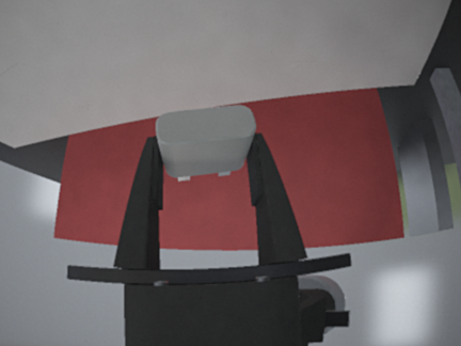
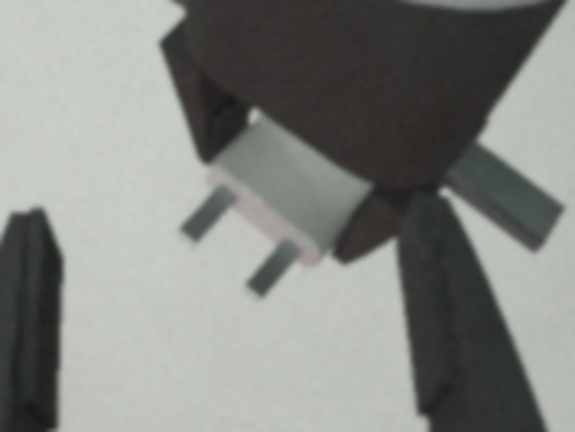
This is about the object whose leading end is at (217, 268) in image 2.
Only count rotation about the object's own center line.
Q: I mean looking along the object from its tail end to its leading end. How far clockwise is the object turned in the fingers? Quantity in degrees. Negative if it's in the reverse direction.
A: -6
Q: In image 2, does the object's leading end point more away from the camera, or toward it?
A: toward
